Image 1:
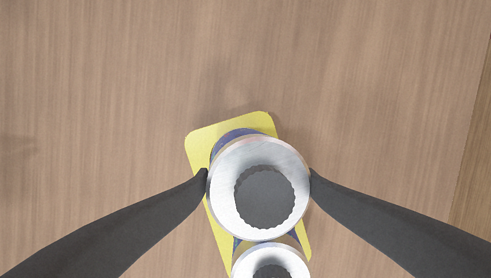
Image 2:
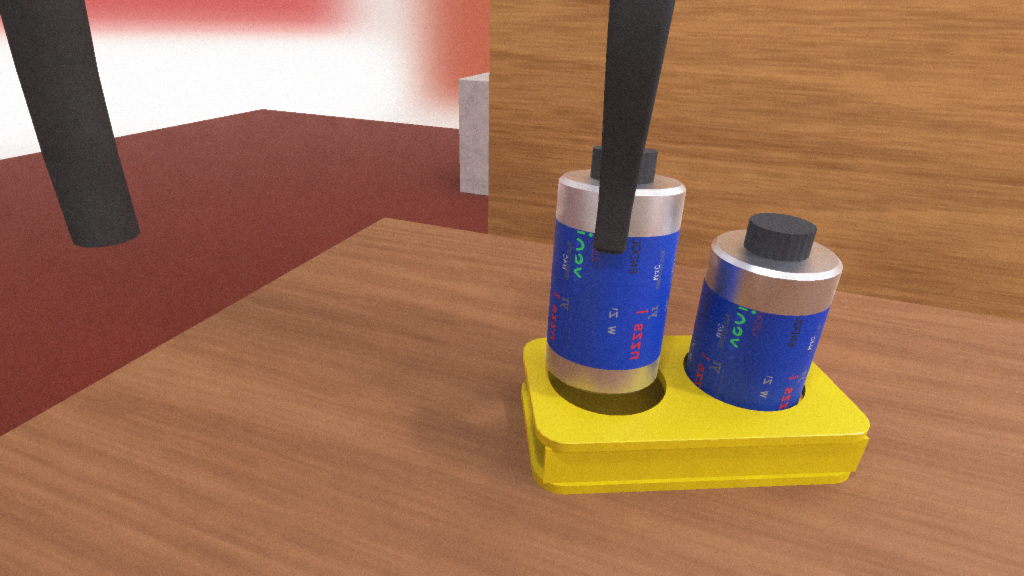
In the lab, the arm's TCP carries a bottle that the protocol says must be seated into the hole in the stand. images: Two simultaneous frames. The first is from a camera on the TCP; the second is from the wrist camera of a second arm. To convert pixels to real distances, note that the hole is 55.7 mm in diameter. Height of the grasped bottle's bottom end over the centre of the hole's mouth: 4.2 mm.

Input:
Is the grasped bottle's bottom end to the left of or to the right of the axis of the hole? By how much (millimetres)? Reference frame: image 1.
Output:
Right, 0.8 mm

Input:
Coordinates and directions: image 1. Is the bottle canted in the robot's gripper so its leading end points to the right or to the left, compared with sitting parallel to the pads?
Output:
Left

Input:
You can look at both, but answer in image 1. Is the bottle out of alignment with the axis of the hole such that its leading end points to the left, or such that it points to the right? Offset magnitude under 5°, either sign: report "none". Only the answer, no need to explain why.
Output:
Left

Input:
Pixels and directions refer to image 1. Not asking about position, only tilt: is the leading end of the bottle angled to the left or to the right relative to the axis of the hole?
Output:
Left

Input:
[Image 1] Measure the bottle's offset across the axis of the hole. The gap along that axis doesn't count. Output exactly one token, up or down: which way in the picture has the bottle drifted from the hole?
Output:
up

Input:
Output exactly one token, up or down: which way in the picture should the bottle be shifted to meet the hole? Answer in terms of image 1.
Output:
down
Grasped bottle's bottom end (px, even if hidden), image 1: [242, 158]
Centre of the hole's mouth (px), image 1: [241, 161]
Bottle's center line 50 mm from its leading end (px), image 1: [250, 172]
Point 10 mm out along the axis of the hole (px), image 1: [241, 163]
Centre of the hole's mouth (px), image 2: [606, 376]
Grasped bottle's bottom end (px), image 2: [600, 367]
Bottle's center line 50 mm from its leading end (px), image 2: [611, 267]
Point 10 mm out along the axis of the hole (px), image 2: [608, 359]
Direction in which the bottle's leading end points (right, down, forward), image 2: [-0.04, 0.93, 0.35]
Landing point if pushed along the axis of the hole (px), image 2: [599, 374]
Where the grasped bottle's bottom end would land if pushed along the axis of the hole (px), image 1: [242, 157]

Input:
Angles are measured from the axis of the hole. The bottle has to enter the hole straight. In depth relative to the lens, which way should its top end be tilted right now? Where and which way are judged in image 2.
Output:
Toward the lens

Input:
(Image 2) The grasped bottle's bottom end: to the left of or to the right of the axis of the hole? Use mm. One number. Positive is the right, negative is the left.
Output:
-3.6
